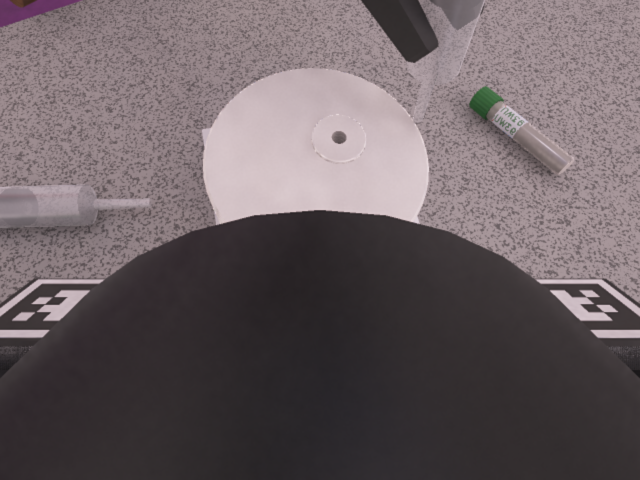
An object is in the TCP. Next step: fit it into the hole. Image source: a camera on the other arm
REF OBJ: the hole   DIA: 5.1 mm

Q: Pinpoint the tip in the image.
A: (417, 118)
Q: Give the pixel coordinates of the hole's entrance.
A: (339, 137)
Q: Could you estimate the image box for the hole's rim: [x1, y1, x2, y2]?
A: [331, 130, 346, 143]
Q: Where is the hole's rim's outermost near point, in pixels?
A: (336, 143)
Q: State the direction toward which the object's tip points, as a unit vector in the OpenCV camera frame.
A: [0.02, 0.41, 0.91]
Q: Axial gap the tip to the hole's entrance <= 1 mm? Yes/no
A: Yes
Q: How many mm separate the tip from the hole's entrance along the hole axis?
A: 0.4 mm
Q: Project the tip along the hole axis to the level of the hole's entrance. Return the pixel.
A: (417, 119)
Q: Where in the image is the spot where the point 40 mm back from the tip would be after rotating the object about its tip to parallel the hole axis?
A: (461, 25)
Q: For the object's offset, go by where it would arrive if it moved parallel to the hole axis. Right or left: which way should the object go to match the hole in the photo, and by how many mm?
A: Left, 23.3 mm
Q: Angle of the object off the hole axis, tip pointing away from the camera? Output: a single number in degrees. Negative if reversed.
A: -3.4
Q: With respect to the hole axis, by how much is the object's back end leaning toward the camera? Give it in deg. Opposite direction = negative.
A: -3.4
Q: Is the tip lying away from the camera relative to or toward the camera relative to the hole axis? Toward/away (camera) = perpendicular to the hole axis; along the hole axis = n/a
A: Away
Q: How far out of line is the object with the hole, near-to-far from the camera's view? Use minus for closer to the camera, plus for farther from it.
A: +16.3 mm
